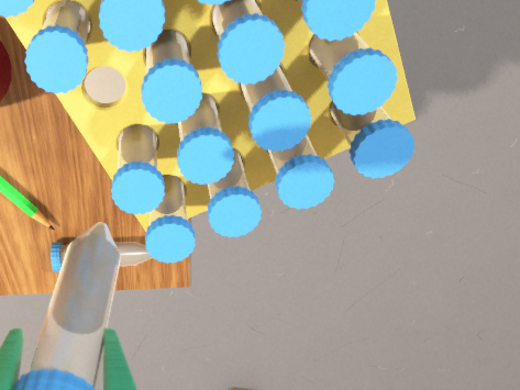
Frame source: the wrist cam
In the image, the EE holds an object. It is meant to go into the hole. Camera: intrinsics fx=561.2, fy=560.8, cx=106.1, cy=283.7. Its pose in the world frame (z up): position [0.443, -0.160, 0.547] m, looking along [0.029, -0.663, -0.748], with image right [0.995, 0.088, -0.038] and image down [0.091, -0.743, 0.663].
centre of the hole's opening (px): [104, 88]
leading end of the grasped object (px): [101, 227]
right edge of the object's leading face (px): [107, 228]
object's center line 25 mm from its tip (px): [85, 287]
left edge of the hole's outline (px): [83, 86]
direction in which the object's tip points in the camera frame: [0.15, -0.68, 0.71]
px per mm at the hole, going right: 2.7
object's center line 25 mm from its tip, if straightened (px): [96, 285]
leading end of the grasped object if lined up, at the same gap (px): [94, 193]
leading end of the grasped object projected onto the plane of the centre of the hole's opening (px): [109, 117]

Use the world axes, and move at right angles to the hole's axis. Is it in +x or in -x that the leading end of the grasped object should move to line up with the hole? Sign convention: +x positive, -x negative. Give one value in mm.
-2.8

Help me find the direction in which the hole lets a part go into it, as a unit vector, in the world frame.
[0.00, 0.00, -1.00]

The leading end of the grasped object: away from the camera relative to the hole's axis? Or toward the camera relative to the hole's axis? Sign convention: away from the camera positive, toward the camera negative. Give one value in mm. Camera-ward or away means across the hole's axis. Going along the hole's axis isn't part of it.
+11.0

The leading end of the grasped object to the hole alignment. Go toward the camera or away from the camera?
toward

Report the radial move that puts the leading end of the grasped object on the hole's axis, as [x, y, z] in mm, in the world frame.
[-2.8, 11.0, 0.0]

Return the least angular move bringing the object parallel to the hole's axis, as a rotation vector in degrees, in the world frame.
[-3, 6, 0]

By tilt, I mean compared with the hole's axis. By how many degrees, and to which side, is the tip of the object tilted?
6° to the right

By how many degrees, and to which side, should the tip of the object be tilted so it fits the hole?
6° to the left

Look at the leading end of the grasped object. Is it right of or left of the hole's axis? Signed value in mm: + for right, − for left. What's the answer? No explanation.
+2.7

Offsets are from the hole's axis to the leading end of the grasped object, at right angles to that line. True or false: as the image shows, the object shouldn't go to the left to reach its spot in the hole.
False

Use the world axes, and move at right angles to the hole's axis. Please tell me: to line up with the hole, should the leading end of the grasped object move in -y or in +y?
+y
